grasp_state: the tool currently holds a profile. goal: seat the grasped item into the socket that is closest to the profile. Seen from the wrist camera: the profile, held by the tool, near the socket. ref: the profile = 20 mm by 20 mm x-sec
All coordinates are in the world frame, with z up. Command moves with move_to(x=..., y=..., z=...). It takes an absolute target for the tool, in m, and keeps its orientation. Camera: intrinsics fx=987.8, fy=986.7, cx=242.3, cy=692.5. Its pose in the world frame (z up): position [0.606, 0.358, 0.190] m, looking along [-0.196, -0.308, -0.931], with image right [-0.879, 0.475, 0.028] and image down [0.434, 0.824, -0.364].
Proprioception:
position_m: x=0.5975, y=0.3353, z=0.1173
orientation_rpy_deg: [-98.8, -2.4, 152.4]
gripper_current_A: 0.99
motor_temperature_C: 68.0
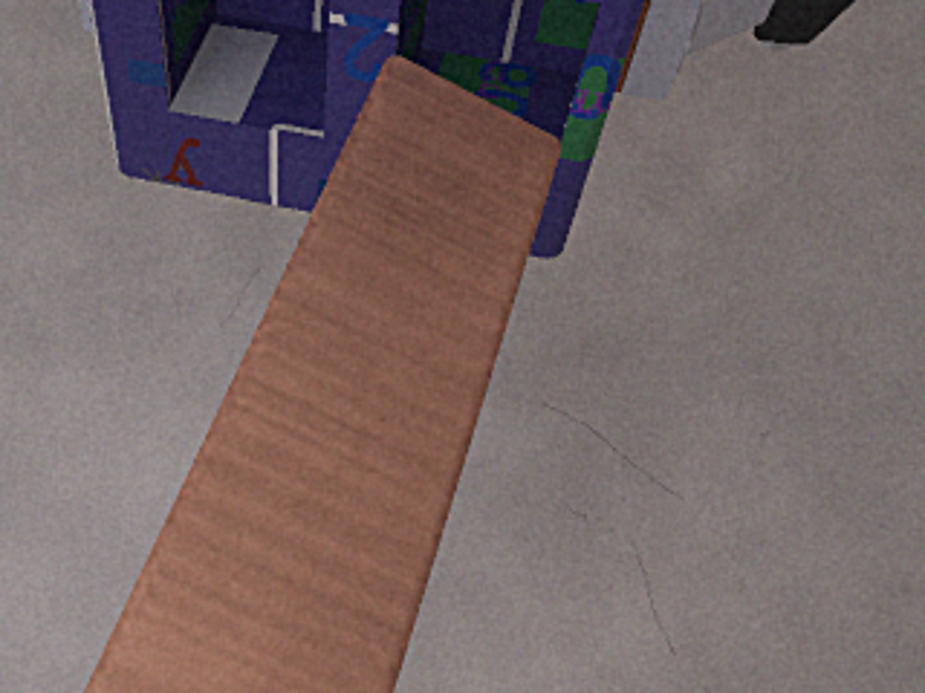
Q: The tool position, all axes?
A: x=0.5975, y=0.3353, z=0.1173

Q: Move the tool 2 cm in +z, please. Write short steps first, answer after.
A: Now at x=0.5975, y=0.3353, z=0.1173
Move by x=0.0000, y=0.0000, z=0.0200
x: 0.5975 + 0.0000 = 0.5975
y: 0.3353 + 0.0000 = 0.3353
z: 0.1173 + 0.0200 = 0.1373
Final answer: move_to(x=0.5975, y=0.3353, z=0.1373)

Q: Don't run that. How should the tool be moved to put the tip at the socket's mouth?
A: move_to(x=0.5858, y=0.3262, z=0.1185)

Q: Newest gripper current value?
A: 0.99 A
